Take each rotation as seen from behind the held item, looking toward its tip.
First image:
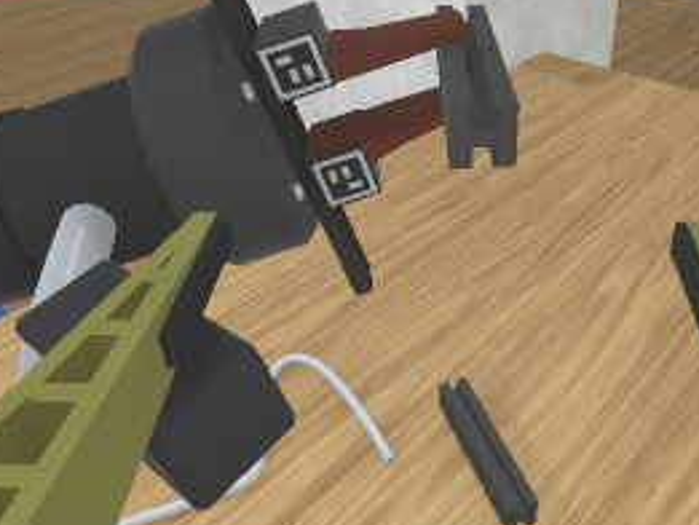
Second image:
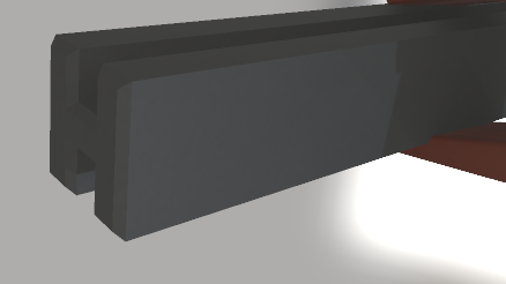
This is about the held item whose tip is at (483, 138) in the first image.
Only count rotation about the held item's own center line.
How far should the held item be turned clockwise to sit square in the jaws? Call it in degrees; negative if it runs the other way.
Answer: 18
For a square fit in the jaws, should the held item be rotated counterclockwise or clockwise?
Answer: Clockwise
